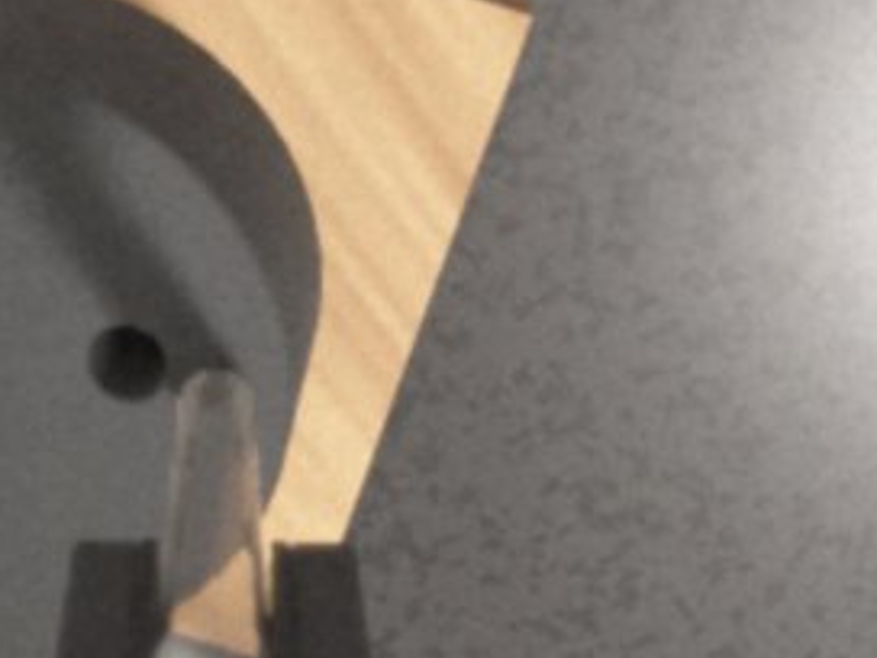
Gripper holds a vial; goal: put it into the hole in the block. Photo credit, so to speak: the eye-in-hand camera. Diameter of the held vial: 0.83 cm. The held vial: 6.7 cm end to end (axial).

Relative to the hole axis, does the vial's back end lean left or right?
right
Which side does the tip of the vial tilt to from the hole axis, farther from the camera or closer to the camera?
farther
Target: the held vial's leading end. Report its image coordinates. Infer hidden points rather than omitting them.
(215, 404)
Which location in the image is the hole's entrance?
(126, 364)
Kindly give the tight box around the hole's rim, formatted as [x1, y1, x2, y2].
[86, 327, 166, 401]
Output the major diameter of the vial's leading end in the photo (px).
69
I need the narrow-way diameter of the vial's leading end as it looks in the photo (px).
66
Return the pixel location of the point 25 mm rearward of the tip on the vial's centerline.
(214, 480)
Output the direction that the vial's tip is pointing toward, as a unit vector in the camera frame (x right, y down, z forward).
[0.01, -0.38, 0.93]
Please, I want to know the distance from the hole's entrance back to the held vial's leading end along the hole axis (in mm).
3.5
